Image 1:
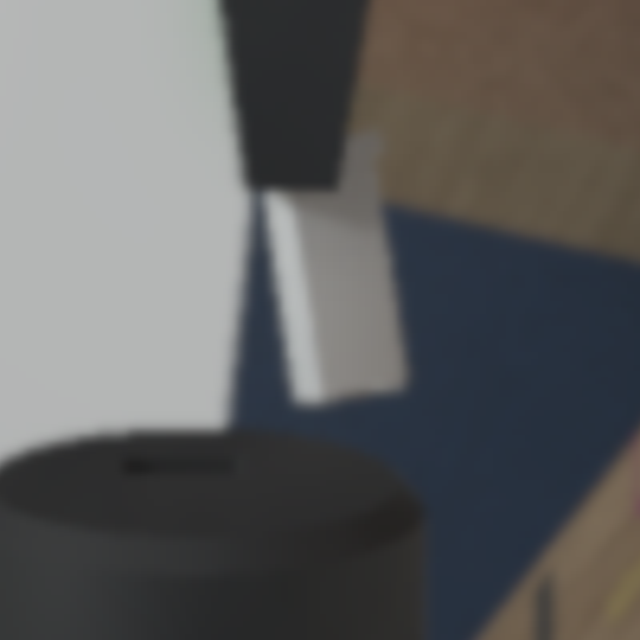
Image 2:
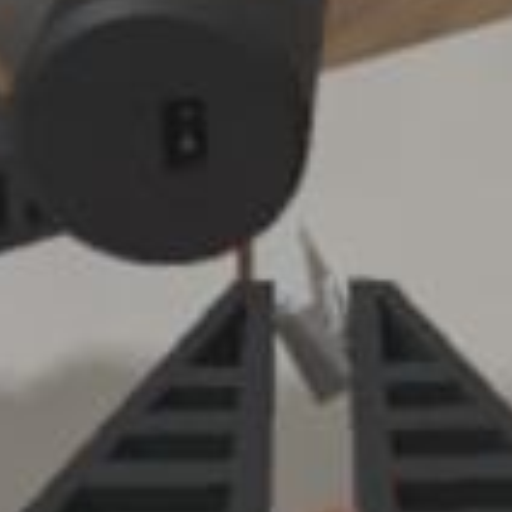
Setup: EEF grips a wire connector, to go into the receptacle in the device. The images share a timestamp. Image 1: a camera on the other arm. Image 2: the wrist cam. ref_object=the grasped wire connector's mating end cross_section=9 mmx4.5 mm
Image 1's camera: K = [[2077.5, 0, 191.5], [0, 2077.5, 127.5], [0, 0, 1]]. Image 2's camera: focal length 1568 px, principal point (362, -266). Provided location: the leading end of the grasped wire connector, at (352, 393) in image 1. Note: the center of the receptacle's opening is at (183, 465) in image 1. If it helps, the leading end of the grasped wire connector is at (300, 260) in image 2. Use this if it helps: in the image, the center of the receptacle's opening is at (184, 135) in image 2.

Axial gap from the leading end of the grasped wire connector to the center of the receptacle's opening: 3 mm
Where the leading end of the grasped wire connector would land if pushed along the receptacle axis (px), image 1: (351, 424)
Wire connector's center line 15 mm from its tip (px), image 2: (310, 321)
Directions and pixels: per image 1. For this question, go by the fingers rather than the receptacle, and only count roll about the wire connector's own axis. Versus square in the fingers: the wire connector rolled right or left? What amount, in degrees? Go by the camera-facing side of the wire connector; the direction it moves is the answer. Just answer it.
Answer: 28.0° right
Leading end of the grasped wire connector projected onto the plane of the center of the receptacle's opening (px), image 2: (302, 247)
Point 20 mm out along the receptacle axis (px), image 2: (158, 231)
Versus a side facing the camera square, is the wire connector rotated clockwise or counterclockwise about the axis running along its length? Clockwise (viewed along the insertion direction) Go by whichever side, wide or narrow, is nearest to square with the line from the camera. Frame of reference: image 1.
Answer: Counterclockwise
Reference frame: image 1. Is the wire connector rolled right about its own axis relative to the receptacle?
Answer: Yes
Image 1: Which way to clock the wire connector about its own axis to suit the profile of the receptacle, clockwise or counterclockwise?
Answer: Clockwise
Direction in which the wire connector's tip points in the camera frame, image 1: [0.15, 0.99, -0.05]
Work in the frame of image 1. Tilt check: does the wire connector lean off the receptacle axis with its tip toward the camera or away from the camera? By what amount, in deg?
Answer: 7.8° toward
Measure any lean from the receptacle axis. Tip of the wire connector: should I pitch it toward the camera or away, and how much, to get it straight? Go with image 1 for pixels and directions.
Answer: Away, 7.8°
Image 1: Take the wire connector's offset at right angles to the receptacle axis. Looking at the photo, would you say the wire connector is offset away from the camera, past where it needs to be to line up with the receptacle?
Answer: Yes
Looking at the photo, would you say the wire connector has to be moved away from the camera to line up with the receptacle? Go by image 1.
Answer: No
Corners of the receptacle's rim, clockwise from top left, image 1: (123, 457), (243, 457), (244, 474), (120, 474)
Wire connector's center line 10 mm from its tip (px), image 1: (334, 278)
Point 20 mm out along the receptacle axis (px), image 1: (182, 216)
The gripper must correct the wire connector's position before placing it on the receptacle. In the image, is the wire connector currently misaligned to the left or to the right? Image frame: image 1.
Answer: To the right
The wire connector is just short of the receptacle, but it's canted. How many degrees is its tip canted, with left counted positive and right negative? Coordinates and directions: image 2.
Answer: +6.4°
